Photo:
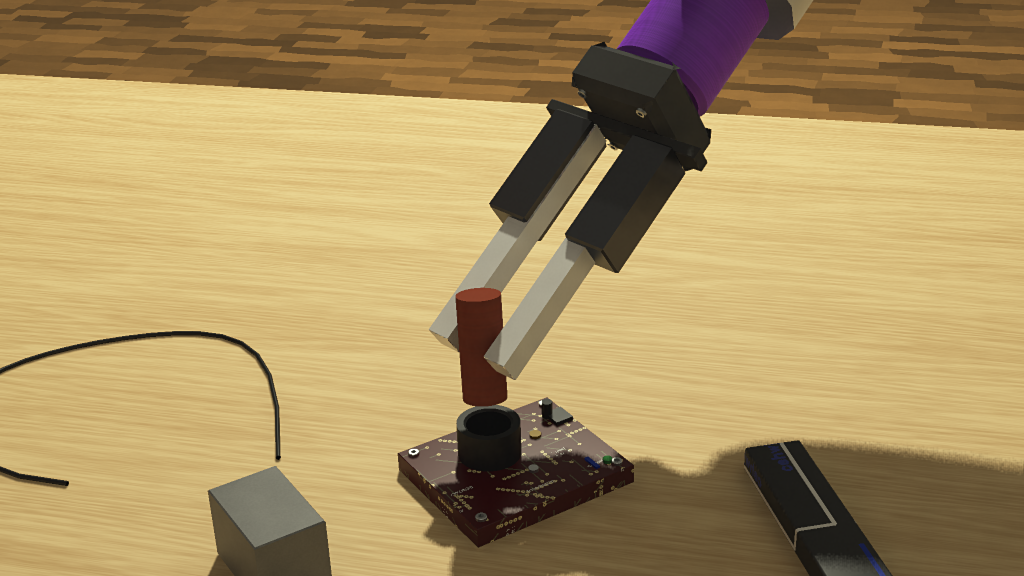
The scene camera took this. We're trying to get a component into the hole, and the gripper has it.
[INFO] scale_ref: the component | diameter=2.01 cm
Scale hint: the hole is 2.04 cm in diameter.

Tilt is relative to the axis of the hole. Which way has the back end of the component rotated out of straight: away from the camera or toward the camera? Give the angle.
Away from the camera, 11°
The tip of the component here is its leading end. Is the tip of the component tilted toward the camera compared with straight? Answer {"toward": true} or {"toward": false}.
{"toward": true}
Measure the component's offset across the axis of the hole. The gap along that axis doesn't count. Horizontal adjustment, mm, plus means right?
1 mm
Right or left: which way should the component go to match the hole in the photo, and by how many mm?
Right, 1 mm
